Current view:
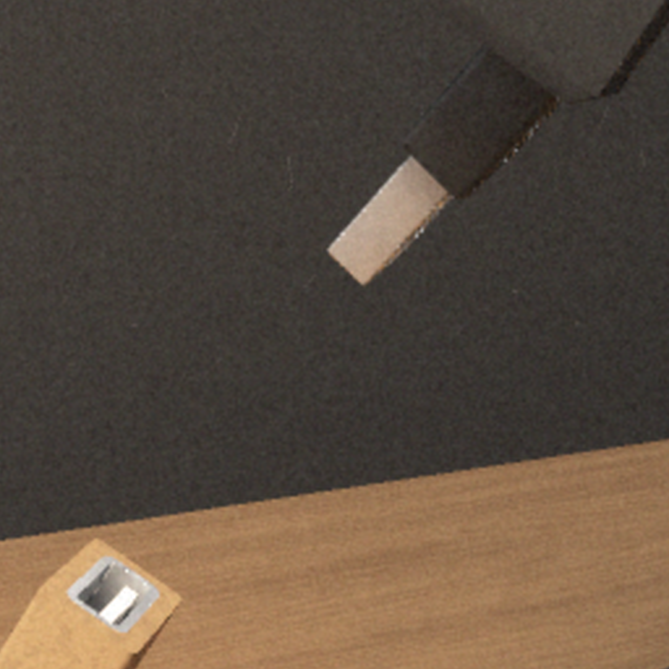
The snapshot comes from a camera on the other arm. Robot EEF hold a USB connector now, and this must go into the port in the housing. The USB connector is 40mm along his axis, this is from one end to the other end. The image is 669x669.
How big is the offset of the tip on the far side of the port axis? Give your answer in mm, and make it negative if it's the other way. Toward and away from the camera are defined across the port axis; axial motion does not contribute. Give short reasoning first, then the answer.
Tip at [367, 249], port at [114, 593]
Gap along the axis ≈ 39.6 mm
Pushed straight in, it lands at [137, 596]
Its miss has a component of 9.6 px away from the camera
Scale that way ≈ 4.08 px/mm
Offset = 9.6 / 4.08 = 2.4 mm
Final answer: 2.4
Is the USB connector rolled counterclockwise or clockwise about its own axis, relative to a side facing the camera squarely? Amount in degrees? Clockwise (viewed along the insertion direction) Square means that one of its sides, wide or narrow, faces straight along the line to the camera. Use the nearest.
Clockwise, 3°
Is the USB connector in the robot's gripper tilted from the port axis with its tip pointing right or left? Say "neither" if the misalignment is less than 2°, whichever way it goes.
Left
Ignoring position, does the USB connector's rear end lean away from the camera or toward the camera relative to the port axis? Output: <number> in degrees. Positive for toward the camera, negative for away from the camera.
15
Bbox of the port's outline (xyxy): [75, 561, 152, 627]
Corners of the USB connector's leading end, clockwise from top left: [325, 251], [371, 213], [406, 248], [362, 288]
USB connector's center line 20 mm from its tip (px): [520, 79]
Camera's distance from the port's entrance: 17.3 cm
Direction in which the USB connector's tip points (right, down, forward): [-0.57, 0.55, 0.61]
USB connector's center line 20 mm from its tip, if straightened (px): [501, 47]
